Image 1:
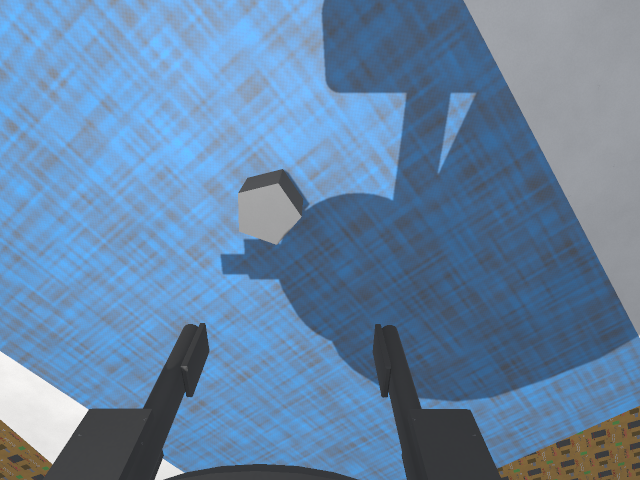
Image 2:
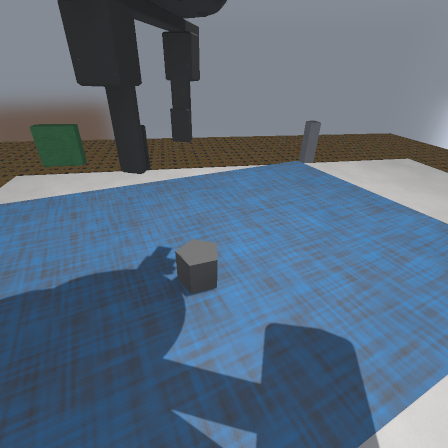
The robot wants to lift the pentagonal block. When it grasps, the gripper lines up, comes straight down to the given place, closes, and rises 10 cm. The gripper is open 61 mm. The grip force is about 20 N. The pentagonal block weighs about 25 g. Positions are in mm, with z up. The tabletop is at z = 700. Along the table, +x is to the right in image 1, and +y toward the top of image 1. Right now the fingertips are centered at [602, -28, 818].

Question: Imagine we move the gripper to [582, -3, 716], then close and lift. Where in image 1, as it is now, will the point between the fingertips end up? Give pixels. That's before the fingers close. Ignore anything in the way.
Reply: [266, 188]

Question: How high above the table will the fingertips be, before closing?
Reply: 16 mm

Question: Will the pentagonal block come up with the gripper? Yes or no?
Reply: Yes

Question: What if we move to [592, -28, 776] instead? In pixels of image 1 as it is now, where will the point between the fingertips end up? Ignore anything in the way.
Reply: [275, 277]

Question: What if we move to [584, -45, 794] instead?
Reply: [255, 333]

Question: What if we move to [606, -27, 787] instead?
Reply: [304, 289]

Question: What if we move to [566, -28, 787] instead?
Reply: [213, 291]

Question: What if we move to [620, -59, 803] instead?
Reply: [336, 371]

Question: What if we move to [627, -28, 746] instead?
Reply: [345, 249]

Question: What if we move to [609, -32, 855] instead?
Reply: [308, 436]

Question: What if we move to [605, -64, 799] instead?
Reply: [302, 373]
